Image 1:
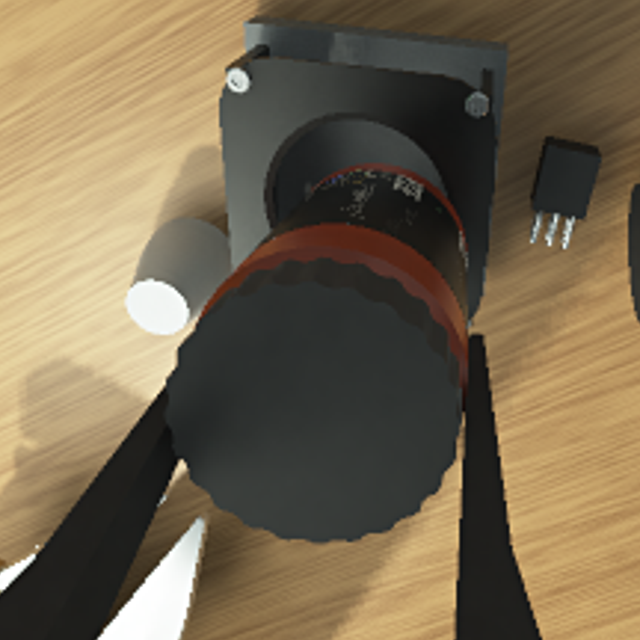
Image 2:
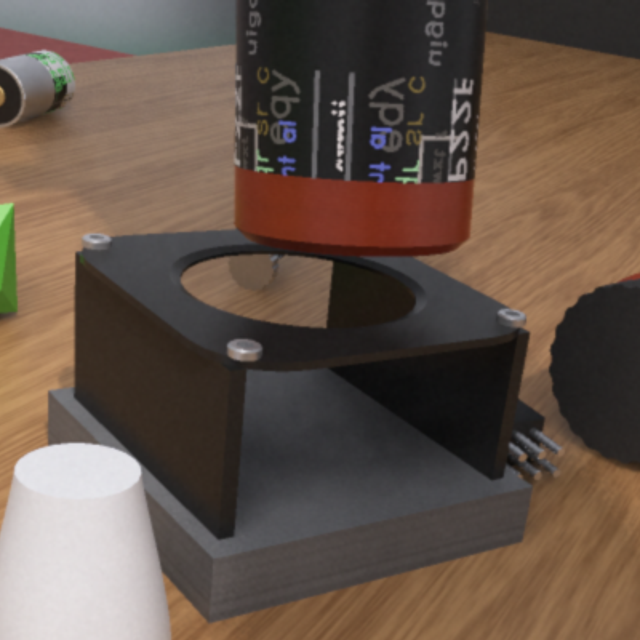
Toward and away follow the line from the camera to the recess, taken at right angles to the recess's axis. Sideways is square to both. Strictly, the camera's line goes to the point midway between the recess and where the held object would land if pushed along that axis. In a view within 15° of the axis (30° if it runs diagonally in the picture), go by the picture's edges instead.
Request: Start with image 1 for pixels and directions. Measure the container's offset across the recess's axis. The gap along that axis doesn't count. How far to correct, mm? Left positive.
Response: 8 mm

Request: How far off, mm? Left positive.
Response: -8 mm

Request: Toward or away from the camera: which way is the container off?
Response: Away from the camera

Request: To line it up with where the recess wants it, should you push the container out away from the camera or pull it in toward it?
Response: Pull in

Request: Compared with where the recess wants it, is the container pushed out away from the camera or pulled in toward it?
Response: Pushed out

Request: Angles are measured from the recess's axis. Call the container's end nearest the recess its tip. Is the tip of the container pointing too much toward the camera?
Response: No

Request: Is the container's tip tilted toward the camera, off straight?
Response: No.
